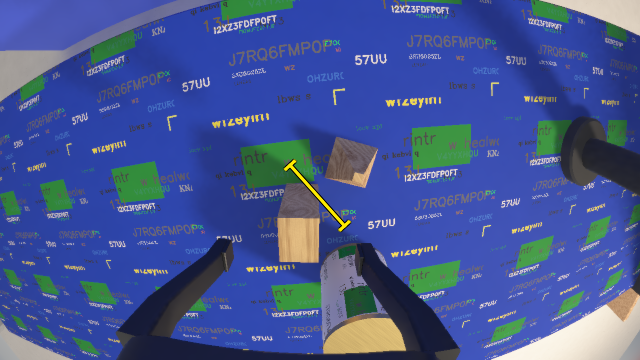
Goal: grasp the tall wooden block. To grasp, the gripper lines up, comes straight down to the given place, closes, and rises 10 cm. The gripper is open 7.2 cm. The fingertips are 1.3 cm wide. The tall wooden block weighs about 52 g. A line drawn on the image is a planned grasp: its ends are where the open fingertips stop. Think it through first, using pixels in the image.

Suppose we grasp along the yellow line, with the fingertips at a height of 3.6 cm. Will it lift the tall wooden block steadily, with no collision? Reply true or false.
Open fingertips: (290, 165) and (344, 225)
Way in: clear.
The fingers overlap it by 3.8 cm from their tips.
They meet a corner or a slope.
That's too steep for friction to hold.
Answer: false
